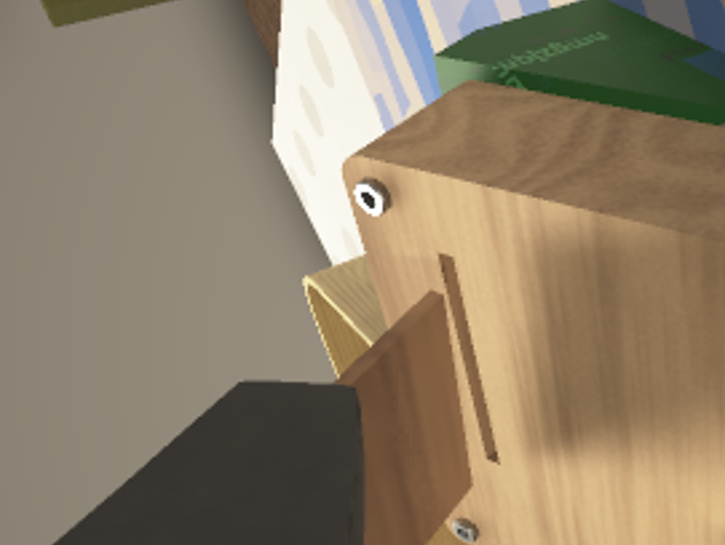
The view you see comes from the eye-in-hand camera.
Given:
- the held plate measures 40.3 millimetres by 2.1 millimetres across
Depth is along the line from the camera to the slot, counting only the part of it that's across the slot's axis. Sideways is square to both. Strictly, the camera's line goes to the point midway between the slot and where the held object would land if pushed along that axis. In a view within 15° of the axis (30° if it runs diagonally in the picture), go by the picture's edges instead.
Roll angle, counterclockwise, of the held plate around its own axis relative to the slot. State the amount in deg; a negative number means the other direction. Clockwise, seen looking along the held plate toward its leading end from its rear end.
-7
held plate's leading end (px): (454, 397)
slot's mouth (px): (471, 368)
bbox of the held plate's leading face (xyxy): [431, 288, 473, 485]
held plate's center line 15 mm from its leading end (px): (388, 470)
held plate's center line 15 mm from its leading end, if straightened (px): (386, 467)
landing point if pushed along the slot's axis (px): (480, 370)
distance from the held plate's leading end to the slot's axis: 1.6 mm
